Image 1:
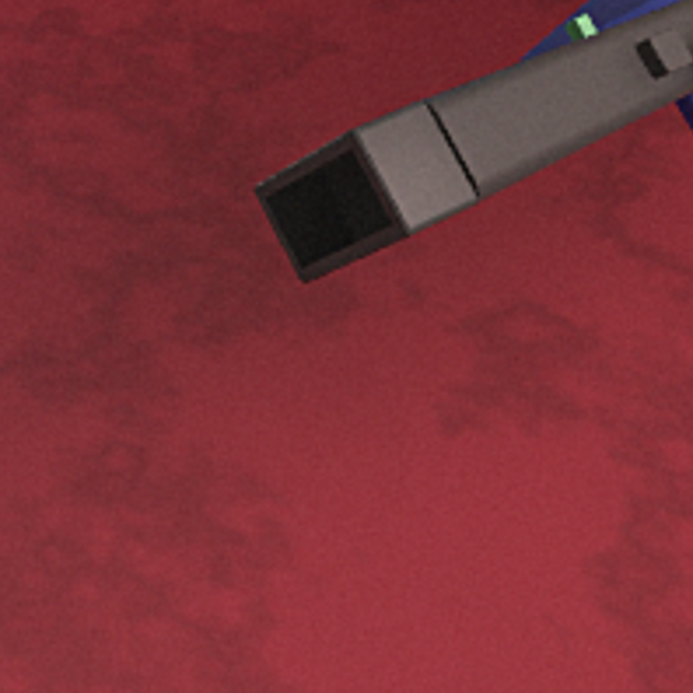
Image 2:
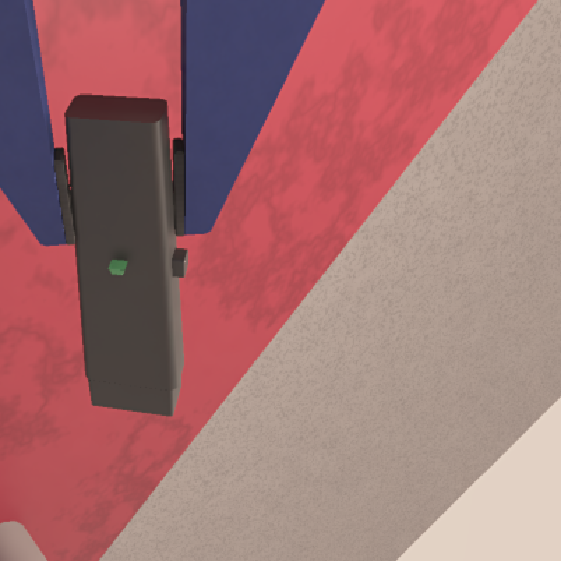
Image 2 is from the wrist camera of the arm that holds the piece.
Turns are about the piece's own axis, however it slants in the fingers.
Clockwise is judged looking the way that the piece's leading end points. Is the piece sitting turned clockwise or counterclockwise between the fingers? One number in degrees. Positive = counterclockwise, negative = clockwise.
-15.8

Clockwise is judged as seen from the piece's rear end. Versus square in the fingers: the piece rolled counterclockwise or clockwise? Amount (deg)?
15.8° clockwise
